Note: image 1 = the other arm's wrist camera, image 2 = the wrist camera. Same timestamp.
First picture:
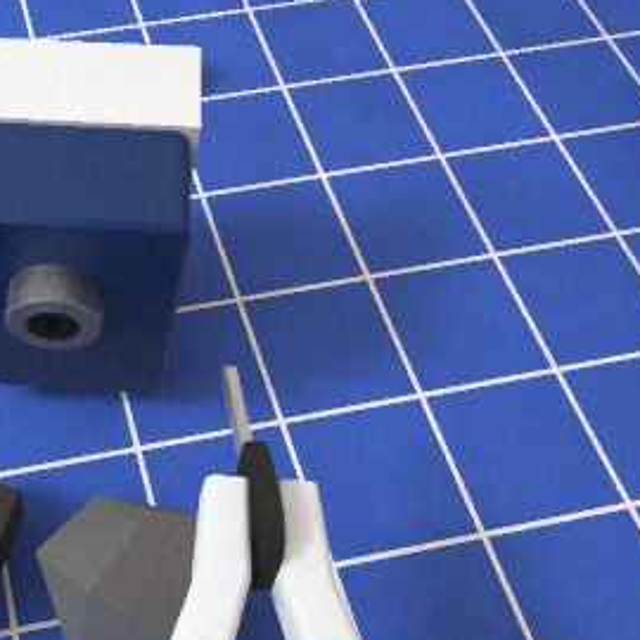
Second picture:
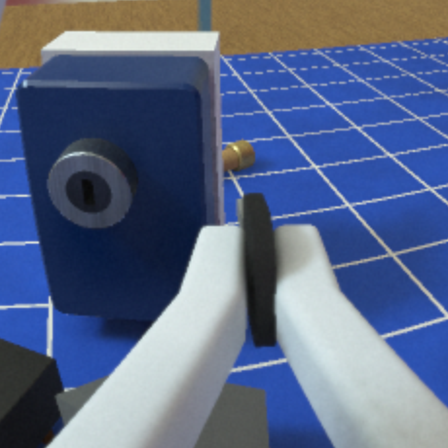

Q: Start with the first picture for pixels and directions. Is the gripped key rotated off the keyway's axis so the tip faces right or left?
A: left
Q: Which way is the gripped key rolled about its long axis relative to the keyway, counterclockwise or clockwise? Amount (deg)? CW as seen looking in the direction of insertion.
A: 0°
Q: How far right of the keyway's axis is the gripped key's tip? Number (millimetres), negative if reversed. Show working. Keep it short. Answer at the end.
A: Tip at (227, 368), keyway at (53, 326)
Gap along the axis ≈ 9.6 mm
Pushed straight in, it lands at (226, 333)
Its miss has a component of 173.2 px right
Scale that way ≈ 4.1 px/mm
Offset = 173.2 / 4.1 = 42.2 mm
Answer: 42.2
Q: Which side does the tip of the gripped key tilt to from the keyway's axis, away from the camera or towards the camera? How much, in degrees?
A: 13° away
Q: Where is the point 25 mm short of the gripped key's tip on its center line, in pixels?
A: (244, 453)
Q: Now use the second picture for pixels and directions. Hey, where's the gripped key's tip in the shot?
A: (241, 209)
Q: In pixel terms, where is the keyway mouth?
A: (88, 192)
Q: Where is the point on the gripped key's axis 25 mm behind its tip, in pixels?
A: (250, 241)
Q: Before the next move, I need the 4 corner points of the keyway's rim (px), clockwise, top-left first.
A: (81, 179), (92, 179), (95, 205), (84, 204)
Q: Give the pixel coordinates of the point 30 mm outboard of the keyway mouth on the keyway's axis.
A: (56, 251)
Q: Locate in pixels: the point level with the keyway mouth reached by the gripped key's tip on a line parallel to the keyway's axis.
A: (242, 191)
